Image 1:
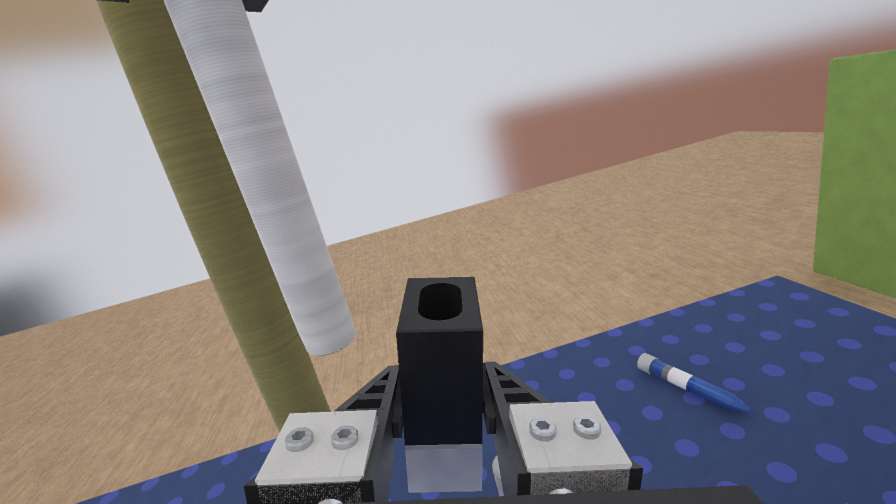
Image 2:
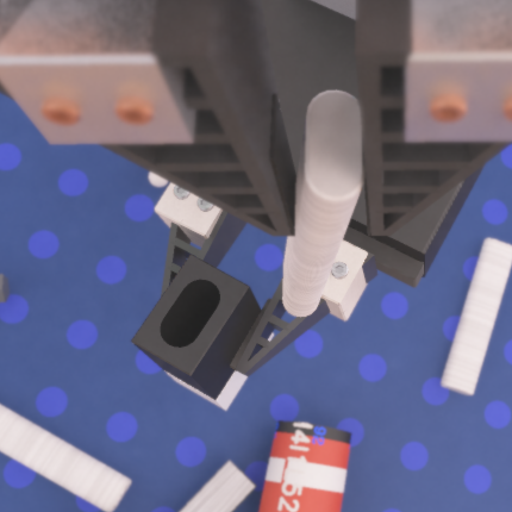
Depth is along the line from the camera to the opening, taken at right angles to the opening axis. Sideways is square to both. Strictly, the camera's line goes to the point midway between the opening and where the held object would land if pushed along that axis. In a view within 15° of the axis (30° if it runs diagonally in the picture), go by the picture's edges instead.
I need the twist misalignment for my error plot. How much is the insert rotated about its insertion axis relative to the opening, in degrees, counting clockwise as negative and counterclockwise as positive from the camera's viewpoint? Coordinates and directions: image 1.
30°

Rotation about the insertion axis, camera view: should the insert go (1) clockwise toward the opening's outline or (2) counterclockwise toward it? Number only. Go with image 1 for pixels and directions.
1

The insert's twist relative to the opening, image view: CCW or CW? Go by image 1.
CCW

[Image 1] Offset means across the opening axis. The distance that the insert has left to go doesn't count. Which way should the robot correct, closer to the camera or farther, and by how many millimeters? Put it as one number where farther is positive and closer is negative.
+16.3 mm

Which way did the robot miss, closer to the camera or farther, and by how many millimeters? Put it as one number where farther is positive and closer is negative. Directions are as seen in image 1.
-16.3 mm

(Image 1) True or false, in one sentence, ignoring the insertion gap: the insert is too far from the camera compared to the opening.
False, it is not too far from the camera.

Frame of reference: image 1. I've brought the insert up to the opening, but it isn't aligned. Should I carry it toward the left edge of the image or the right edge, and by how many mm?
The right edge, 24.5 mm

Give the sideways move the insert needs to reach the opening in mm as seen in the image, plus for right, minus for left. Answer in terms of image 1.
+24.5 mm

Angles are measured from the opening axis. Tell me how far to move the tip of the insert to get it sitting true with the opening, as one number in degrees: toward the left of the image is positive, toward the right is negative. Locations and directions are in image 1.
11°
